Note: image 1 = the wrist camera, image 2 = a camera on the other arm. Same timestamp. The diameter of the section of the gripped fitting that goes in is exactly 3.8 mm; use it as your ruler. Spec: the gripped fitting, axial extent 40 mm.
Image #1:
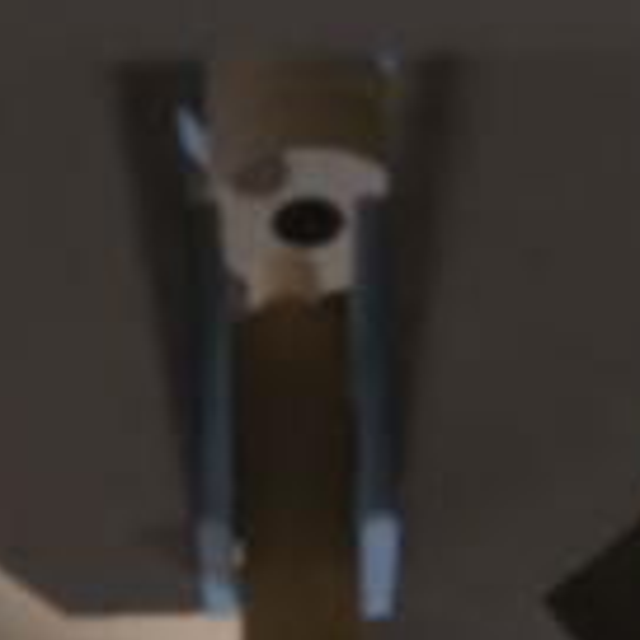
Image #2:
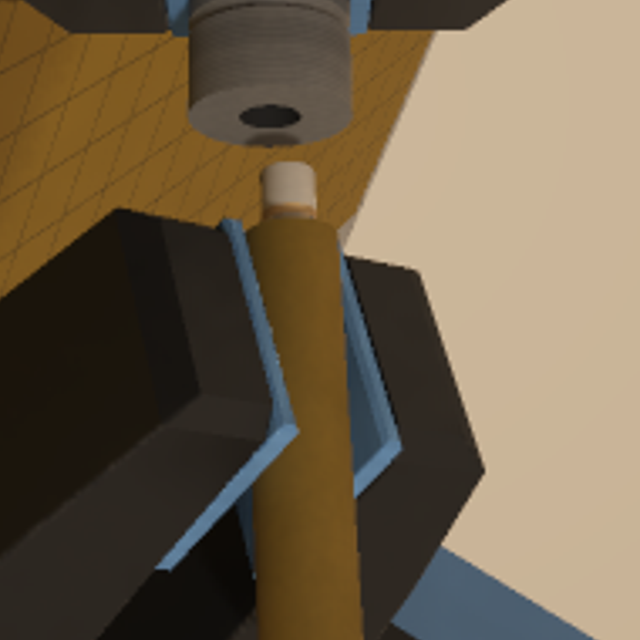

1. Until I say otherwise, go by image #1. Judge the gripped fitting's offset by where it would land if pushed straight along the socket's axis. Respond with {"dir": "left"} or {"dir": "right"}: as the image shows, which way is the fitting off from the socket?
{"dir": "left"}

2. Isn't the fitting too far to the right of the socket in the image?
No

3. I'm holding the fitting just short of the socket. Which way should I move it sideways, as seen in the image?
Right.

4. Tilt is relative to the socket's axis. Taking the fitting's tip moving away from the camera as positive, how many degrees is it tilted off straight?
-4°

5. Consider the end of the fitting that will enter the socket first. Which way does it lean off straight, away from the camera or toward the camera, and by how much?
Toward the camera, 4°

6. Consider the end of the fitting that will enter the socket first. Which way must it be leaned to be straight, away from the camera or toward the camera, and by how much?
Away from the camera, 4°
